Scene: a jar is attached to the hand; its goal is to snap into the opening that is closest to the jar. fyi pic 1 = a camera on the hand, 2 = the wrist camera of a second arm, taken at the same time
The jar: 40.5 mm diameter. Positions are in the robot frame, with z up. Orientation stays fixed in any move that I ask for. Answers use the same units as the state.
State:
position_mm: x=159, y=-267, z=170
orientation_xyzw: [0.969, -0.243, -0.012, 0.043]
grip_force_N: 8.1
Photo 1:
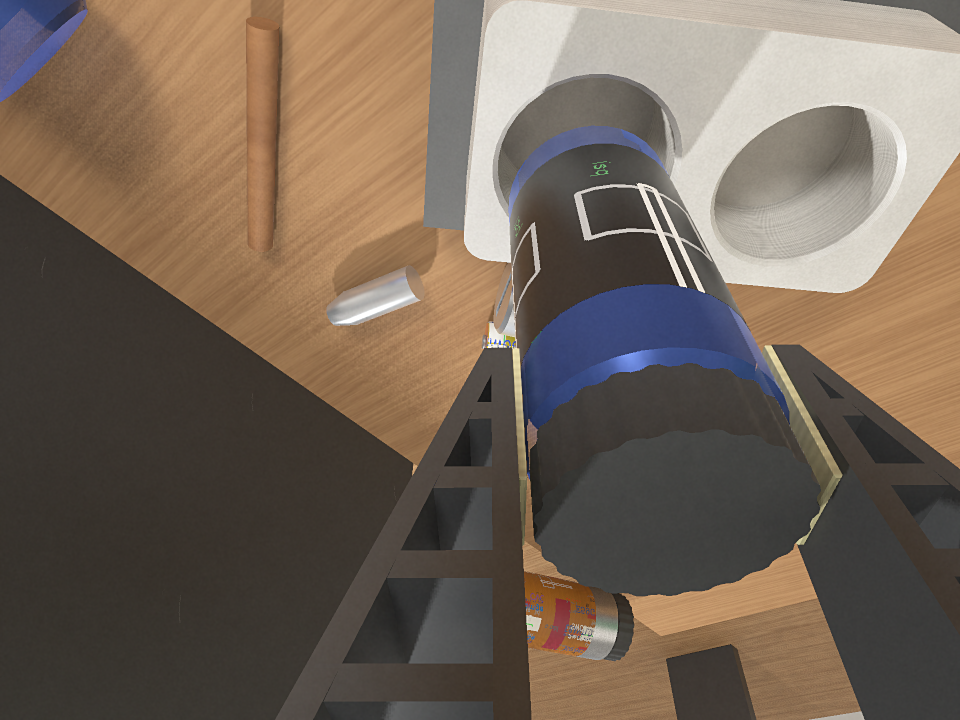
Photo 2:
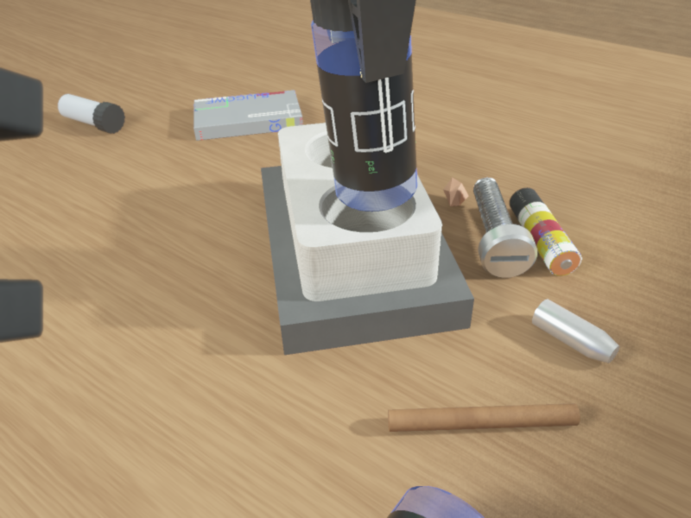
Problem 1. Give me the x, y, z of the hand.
x=159, y=-267, z=170

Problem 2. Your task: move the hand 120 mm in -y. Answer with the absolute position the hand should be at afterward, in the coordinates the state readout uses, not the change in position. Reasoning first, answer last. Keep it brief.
Now at x=159, y=-267, z=170
Move by x=0, y=-120, z=0
x: 159 + 0 = 159
y: -267 - 120 = -387
z: 170 + 0 = 170
Final answer: x=159, y=-387, z=170
